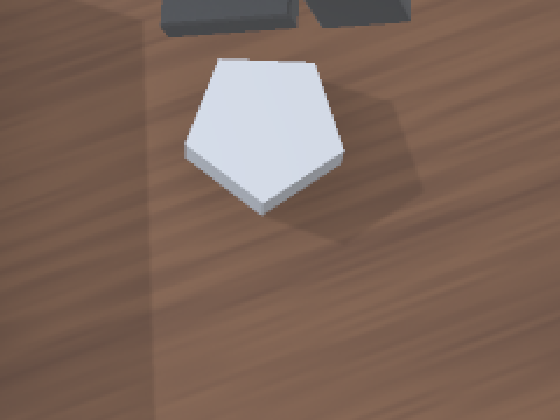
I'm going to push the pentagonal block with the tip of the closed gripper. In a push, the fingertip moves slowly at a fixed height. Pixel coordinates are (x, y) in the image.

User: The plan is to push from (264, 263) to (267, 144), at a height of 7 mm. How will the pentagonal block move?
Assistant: It slides along with almost no turn.
